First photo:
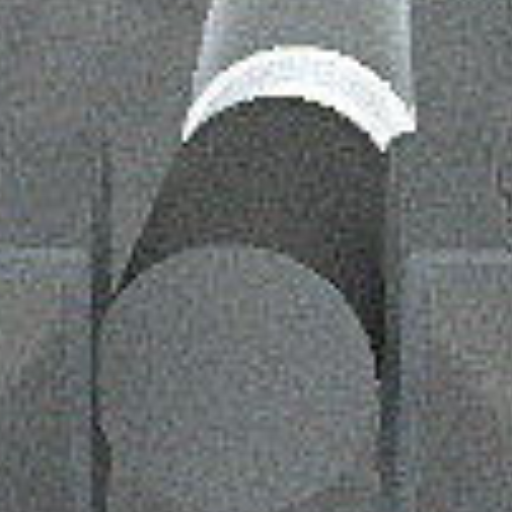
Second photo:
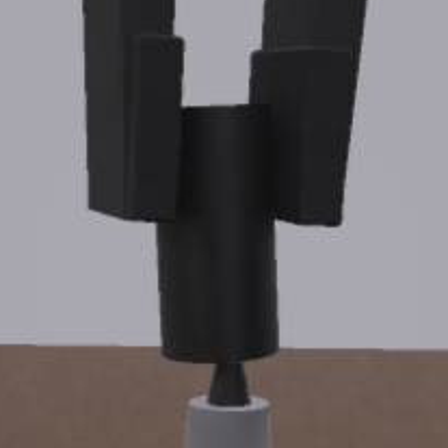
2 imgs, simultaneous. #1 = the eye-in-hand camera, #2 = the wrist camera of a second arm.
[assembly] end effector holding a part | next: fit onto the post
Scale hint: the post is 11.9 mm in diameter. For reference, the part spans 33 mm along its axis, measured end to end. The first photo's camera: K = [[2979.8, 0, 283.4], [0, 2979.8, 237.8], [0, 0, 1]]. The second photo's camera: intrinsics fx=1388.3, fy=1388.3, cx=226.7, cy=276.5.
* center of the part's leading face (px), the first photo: (281, 211)
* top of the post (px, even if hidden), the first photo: (294, 225)
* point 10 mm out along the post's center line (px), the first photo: (290, 274)
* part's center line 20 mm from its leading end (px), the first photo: (253, 309)
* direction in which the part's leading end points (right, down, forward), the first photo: [0.08, -0.29, 0.95]
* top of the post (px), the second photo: (229, 361)
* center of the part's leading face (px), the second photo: (220, 352)
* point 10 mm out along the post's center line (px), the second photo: (230, 286)
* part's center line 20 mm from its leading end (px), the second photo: (214, 202)
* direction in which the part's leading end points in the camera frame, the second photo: [0.04, 0.99, 0.12]
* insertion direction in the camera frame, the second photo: [-0.02, 0.99, 0.12]
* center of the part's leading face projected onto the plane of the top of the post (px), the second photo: (220, 359)
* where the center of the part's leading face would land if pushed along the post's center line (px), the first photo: (282, 206)
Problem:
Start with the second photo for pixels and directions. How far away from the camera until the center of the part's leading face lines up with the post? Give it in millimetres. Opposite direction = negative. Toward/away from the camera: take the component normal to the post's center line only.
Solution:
-0.9
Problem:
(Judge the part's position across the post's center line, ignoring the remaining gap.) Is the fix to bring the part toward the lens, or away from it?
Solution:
Toward the lens, 0.9 mm.
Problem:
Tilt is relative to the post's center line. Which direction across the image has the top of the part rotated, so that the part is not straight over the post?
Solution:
Left
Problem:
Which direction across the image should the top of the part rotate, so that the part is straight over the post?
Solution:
Right
